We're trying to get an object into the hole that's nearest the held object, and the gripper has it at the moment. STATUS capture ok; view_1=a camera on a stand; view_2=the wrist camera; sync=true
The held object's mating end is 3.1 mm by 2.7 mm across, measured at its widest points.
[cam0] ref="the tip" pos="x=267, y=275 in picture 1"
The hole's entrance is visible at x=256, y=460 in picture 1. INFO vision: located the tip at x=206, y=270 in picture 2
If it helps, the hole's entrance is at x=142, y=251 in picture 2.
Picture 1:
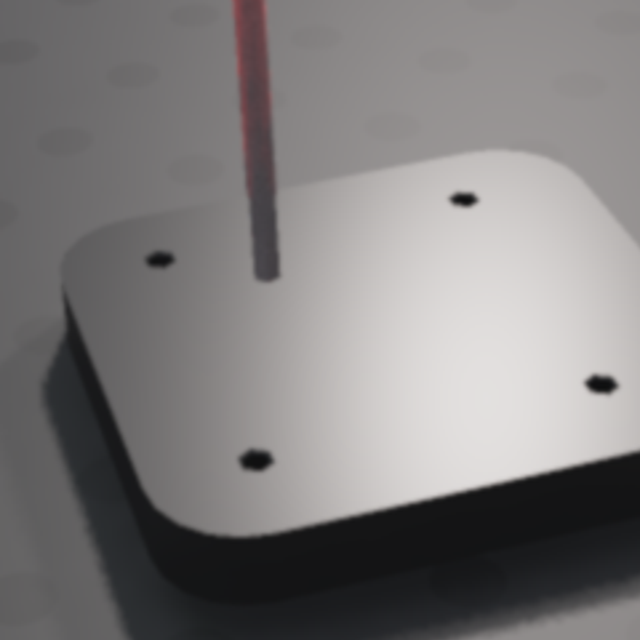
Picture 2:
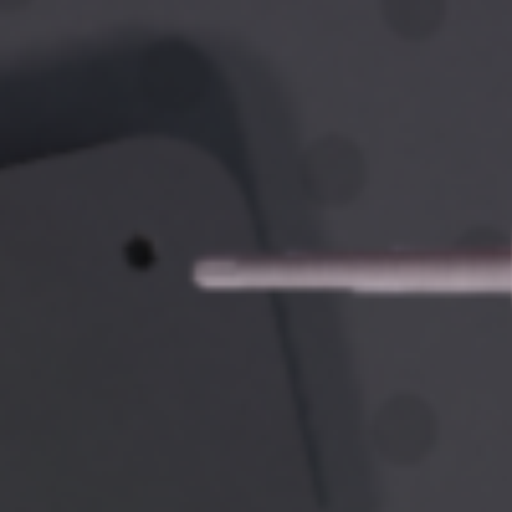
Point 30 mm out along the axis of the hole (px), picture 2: x=260, y=251
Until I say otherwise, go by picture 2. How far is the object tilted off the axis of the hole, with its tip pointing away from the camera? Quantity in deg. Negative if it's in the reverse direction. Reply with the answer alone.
-1.1
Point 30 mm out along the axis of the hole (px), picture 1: x=244, y=221
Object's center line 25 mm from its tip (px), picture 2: x=324, y=269
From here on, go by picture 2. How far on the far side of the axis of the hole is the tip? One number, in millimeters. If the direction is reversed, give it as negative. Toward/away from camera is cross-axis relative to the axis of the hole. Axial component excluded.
-2
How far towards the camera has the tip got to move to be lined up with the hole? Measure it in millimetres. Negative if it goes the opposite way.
-2
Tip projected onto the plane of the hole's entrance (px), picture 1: x=274, y=448
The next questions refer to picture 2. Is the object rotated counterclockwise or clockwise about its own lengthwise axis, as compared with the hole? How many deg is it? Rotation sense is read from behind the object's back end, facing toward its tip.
Can't tell exactly from this view: probably between 36.0 degrees clockwise and 2.0 degrees clockwise. I'd look again from closer, or from another side.
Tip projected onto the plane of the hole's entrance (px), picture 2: x=122, y=269
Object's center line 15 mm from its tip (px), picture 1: x=259, y=149
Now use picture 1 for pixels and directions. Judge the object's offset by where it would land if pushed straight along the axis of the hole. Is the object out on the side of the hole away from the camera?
Yes
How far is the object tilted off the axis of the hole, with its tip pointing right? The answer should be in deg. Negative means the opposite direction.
1.1
